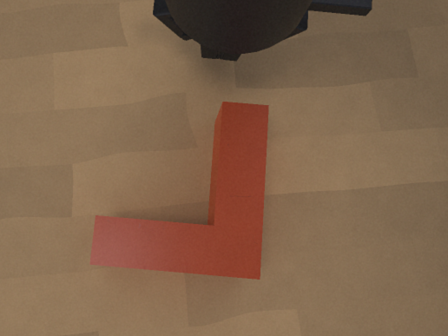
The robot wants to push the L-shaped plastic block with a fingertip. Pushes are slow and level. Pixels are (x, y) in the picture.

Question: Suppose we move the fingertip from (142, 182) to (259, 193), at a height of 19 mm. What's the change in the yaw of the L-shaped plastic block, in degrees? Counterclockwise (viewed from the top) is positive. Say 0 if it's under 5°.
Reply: -16
